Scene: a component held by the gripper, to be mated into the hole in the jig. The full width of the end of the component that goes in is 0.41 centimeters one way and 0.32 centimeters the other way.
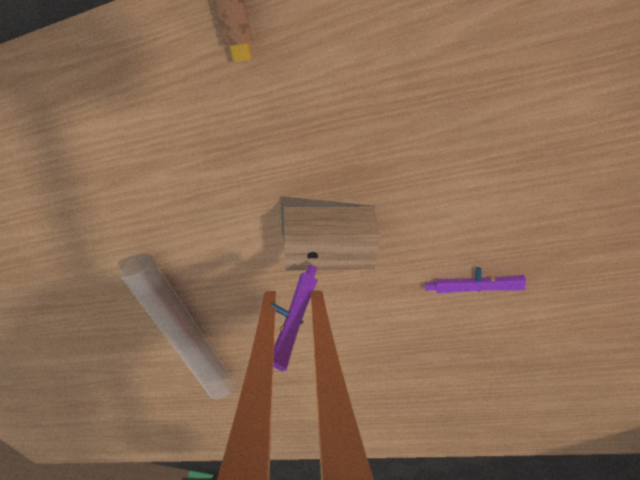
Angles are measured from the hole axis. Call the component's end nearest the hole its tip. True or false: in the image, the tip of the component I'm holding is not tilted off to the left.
True

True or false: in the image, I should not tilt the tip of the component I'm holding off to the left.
False

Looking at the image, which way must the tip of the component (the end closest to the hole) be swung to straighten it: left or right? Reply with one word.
left

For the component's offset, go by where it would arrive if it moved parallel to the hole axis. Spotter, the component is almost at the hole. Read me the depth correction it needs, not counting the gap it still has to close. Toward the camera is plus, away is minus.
+2.3 mm

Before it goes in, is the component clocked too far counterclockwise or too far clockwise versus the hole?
clockwise

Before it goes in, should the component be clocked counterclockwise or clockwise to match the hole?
counterclockwise

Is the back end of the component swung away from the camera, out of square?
Yes

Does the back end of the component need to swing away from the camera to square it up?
No
